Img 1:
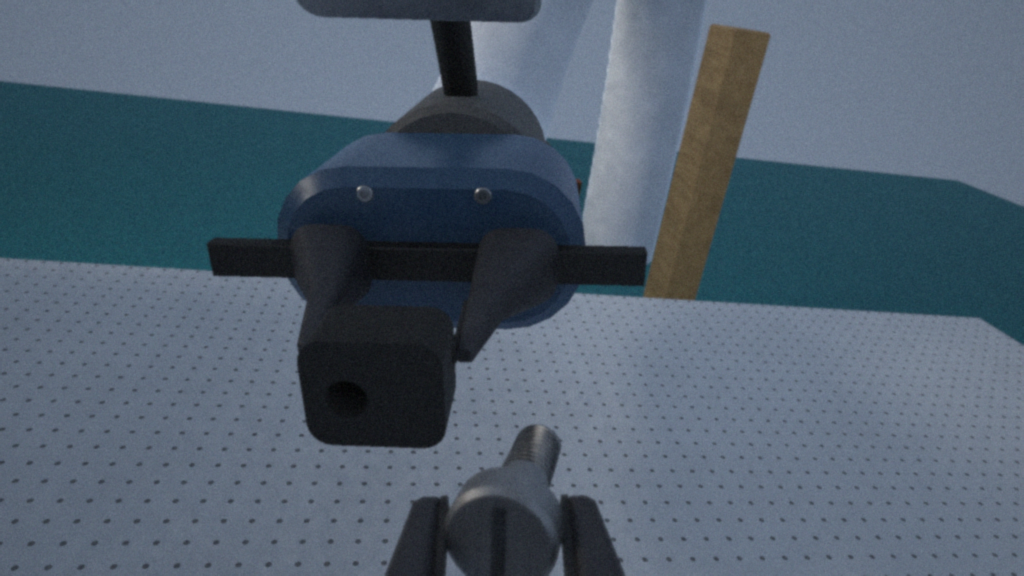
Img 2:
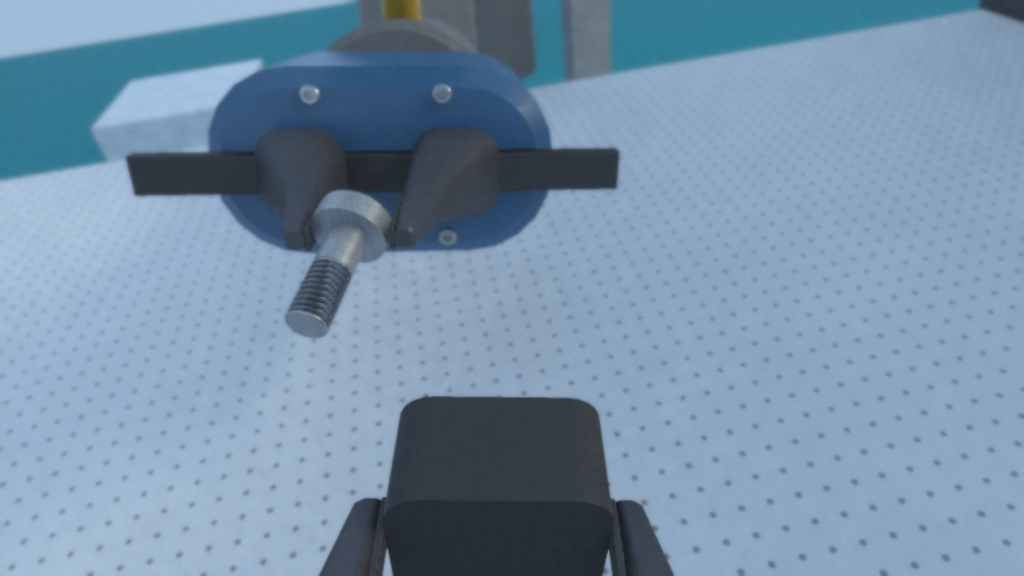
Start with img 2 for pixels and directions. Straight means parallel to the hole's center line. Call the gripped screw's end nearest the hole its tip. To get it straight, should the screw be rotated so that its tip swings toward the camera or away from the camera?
Toward the camera
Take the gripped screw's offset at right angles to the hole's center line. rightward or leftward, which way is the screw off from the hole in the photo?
leftward
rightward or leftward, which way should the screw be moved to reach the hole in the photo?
rightward
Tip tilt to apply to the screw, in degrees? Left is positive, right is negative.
-8°
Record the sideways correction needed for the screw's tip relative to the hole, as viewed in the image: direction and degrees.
Right, 8°
